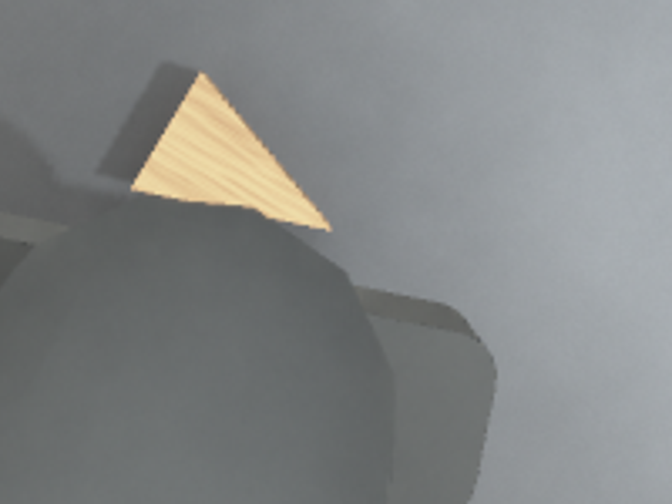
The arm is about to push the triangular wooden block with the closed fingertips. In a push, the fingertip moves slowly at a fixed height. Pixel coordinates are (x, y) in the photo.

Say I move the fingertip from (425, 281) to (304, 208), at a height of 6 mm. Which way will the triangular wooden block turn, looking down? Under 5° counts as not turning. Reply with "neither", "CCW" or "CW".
neither
